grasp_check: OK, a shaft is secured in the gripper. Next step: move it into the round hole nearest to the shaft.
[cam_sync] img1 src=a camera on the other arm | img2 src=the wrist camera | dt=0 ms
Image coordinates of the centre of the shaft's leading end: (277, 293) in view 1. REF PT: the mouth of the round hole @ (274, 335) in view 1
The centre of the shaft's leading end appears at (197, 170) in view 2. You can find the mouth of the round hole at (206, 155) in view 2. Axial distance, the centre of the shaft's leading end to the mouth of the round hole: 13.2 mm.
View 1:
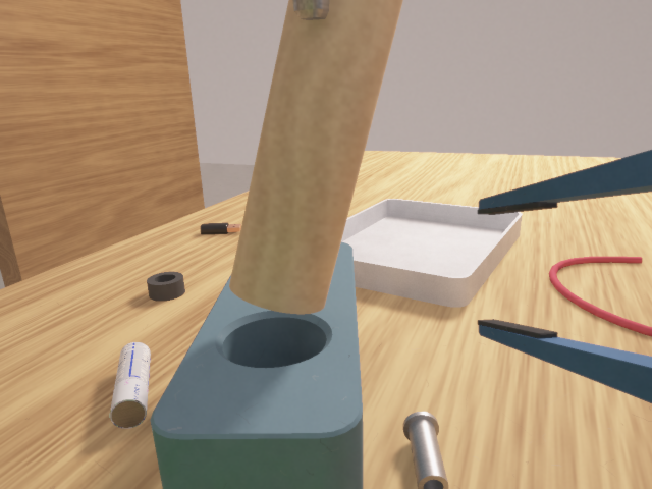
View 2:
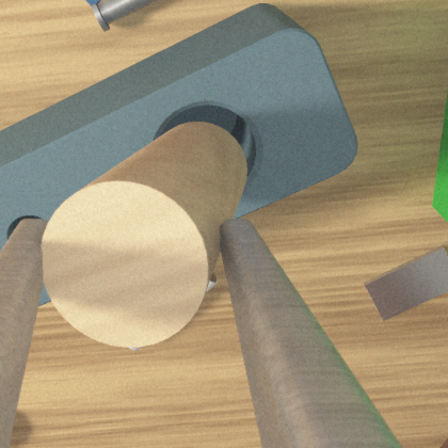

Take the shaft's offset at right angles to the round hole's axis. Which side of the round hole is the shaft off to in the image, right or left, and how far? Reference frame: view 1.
Right, 2.0 mm
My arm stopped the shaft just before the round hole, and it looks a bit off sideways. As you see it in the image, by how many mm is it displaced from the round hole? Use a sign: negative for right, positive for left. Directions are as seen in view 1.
-2.0 mm
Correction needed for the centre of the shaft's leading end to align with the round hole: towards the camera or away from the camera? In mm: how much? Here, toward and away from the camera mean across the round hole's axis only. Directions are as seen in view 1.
Towards, 3.6 mm
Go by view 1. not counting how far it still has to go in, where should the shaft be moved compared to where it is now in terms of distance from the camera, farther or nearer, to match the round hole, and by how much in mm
nearer, 3.6 mm
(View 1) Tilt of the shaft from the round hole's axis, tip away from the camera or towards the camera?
Towards
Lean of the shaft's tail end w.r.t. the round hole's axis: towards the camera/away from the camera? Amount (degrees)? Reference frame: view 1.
Away, 4°
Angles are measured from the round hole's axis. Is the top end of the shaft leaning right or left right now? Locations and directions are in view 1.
Right
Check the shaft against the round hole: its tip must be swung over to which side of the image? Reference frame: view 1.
Right
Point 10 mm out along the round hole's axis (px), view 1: (272, 308)
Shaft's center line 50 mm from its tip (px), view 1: (313, 141)
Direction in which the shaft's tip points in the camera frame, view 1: [-0.24, 0.95, 0.22]
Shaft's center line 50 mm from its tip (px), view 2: (170, 204)
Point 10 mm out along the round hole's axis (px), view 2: (209, 165)
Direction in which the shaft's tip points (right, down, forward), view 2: [0.22, -0.20, 0.96]
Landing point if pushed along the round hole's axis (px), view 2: (194, 156)
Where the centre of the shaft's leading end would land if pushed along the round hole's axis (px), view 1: (280, 329)
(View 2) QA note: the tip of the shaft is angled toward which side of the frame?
Right
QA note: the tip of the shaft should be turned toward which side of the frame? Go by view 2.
Left
